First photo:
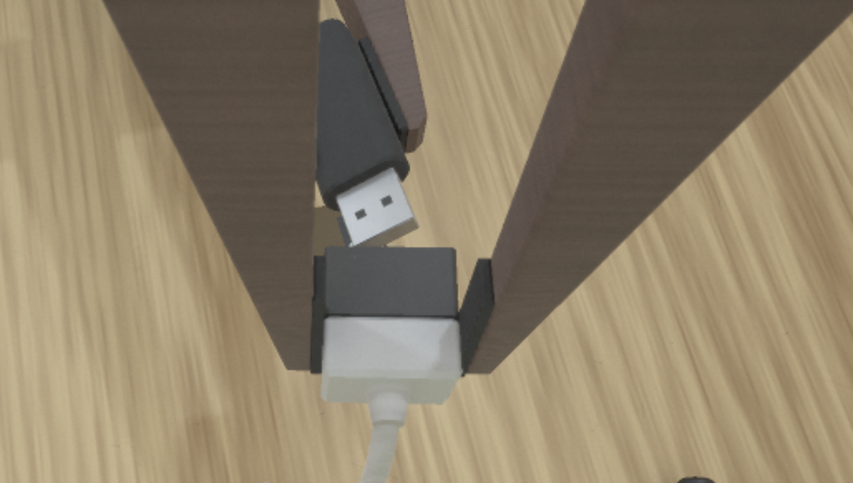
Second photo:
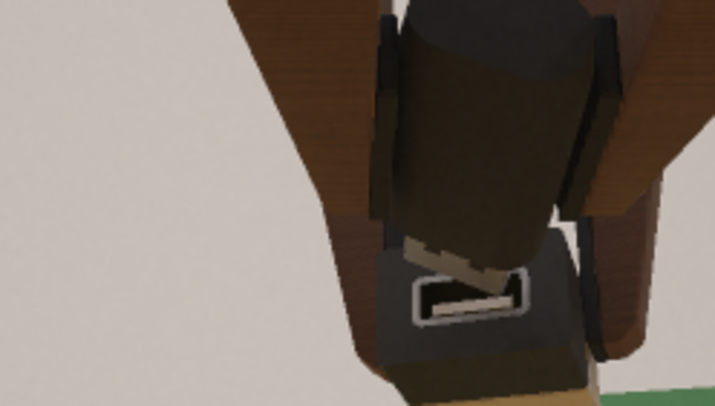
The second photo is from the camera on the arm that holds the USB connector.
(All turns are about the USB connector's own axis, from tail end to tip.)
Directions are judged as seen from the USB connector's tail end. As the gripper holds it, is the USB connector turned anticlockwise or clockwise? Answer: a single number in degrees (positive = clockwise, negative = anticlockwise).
+24
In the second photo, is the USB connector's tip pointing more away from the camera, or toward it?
away
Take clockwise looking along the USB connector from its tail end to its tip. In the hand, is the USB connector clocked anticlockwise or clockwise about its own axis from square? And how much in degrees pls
clockwise, 24°
